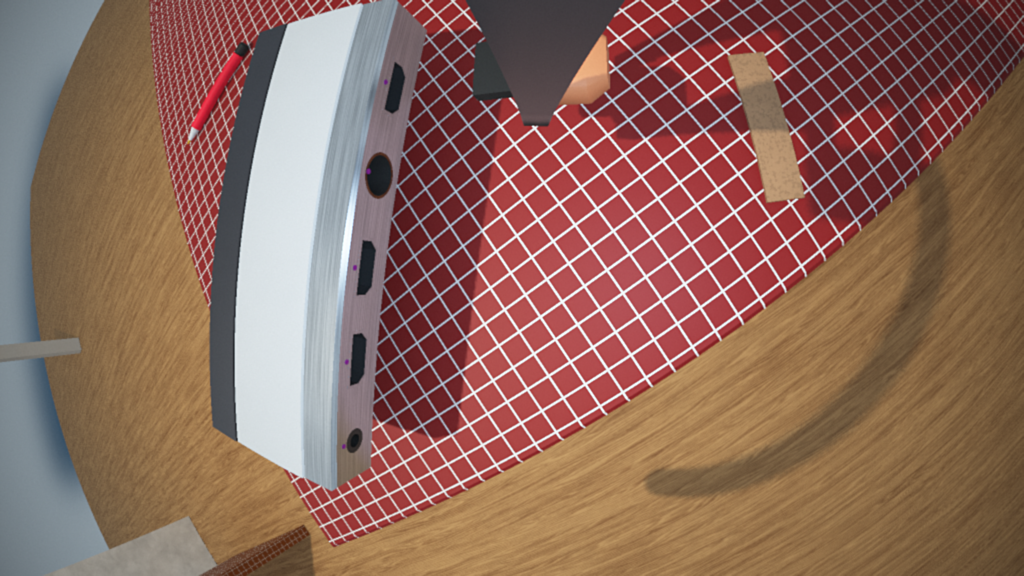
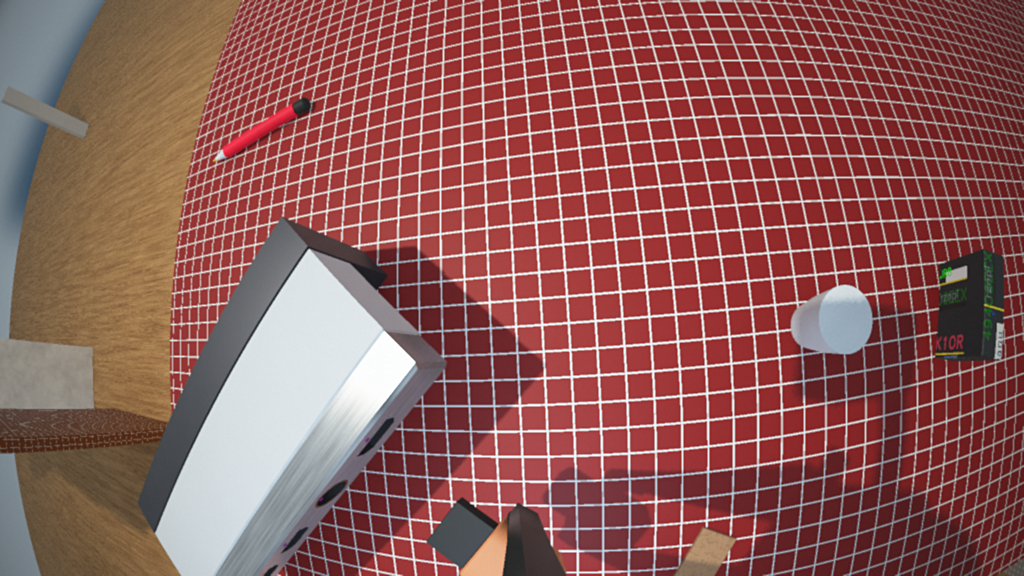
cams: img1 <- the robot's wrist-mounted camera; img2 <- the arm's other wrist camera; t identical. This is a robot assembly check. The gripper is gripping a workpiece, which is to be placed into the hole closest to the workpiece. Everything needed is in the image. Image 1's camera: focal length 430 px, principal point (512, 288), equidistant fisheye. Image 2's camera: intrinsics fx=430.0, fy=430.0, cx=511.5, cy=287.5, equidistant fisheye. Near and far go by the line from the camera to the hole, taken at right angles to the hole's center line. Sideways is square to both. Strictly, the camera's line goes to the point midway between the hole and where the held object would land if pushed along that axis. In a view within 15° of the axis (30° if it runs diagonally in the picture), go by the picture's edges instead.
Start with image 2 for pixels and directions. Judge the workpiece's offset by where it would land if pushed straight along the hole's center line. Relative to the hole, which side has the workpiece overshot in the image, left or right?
Left
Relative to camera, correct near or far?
Far
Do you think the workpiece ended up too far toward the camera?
Yes
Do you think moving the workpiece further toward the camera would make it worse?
Yes
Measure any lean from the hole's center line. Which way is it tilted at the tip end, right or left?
left
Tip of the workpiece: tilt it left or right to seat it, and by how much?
Right by 5°
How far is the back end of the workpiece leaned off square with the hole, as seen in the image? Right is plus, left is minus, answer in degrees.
5°
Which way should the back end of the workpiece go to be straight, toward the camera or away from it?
Away from the camera, by 3°.
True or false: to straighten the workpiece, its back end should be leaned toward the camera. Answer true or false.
false
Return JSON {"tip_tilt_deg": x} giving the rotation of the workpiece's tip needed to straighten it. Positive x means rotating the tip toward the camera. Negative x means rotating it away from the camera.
{"tip_tilt_deg": 3}
